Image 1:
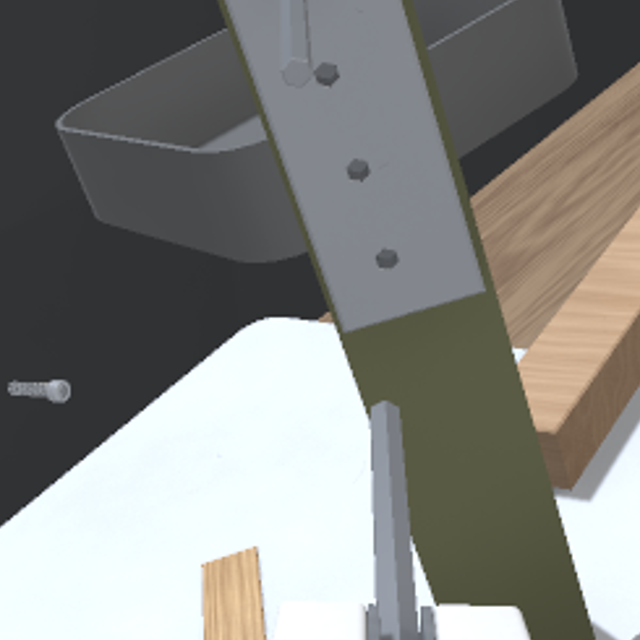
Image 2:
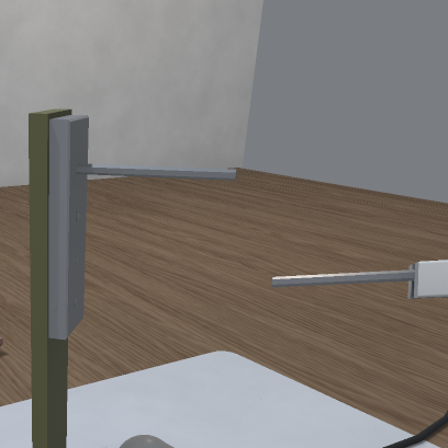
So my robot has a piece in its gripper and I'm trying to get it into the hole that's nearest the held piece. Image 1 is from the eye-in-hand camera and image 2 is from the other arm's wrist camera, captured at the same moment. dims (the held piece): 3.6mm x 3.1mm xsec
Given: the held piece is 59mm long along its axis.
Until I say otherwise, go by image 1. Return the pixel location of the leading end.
(384, 414)

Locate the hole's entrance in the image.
(358, 170)

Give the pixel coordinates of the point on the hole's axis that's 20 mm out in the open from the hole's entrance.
(365, 218)

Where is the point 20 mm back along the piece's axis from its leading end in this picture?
(389, 501)

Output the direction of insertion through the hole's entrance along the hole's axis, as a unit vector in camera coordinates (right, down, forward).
[-0.03, -0.45, 0.89]

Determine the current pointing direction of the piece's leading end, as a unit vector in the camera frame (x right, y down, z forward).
[0.03, -0.32, 0.95]

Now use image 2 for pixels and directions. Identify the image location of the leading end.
(271, 282)

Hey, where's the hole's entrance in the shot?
(76, 260)

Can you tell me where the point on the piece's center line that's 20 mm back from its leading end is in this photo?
(335, 279)

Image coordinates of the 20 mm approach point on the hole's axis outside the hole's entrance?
(128, 265)

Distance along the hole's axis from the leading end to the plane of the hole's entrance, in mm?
70.8 mm

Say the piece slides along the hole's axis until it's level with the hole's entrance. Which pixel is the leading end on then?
(74, 265)

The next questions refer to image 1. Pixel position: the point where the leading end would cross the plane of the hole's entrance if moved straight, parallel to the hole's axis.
(351, 182)

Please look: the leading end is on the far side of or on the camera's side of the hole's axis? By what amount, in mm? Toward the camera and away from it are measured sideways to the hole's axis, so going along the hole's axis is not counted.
1.8 mm to the far side

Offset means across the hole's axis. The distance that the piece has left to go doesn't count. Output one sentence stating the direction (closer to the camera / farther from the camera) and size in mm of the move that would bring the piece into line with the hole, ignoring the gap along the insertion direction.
Move it 1.8 mm closer to the camera.

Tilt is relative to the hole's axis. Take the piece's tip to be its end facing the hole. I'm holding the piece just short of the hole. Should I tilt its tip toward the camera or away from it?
Toward the camera.

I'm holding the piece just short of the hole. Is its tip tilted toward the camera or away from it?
Away from the camera.

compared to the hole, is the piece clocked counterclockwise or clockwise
clockwise

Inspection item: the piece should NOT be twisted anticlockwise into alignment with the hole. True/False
False

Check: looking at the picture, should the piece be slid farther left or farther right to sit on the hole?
Farther right

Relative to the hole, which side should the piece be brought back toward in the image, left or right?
Right

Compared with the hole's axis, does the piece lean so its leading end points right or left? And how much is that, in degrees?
2 degrees right
